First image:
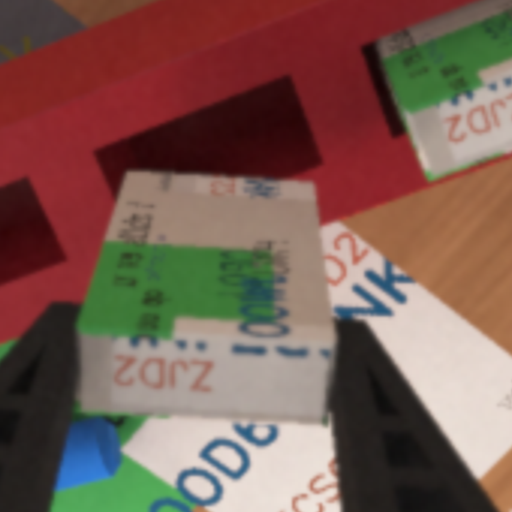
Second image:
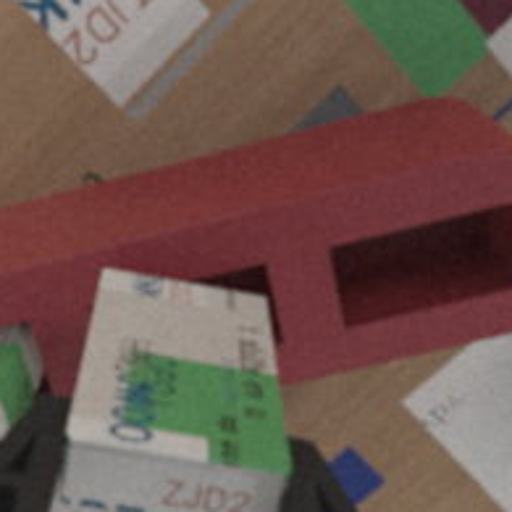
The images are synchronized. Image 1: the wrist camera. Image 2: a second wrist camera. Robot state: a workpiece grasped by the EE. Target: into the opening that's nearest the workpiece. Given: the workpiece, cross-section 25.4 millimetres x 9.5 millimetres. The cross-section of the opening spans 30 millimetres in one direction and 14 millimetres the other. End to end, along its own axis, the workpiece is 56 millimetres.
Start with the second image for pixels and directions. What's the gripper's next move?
Tilt the workpiece's back end 2 deg toward the camera, pivoting on its leading end. Roll it 25 deg counterclockwise, as seen from its back end. Move the workpiece 5.0 mm away from the camera. Then slide it straight in.
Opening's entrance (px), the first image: (208, 157)
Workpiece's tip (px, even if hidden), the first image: (218, 208)
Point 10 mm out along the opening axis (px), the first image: (206, 180)
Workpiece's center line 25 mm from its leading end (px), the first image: (213, 270)
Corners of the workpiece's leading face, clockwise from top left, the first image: (132, 174), (308, 185), (303, 242), (130, 231)
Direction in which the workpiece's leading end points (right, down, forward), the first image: [0.03, -0.41, 0.91]
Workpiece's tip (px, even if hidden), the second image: (179, 310)
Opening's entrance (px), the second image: (186, 324)
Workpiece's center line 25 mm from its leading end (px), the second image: (176, 375)
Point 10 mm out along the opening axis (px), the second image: (185, 345)
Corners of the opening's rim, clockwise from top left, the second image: (87, 306), (265, 262), (284, 343), (110, 383)
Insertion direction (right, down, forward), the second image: [0.02, -0.44, 0.90]
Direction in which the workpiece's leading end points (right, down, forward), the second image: [0.02, -0.47, 0.88]
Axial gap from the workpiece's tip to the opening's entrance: 7.7 mm
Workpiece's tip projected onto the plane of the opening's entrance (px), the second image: (180, 295)
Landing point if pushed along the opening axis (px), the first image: (219, 190)
